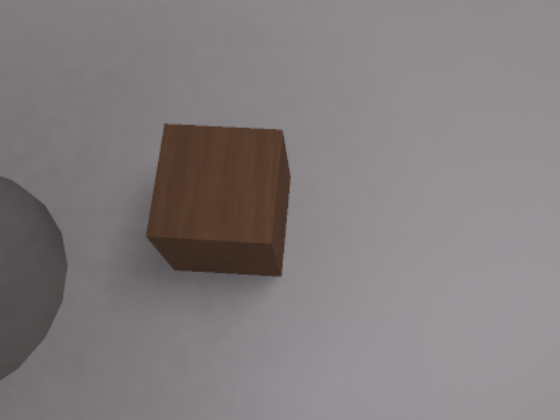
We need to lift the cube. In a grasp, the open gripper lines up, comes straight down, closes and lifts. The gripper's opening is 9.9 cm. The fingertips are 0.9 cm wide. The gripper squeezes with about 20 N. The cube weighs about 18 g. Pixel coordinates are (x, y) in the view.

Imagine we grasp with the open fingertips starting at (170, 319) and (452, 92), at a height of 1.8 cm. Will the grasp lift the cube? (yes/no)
no
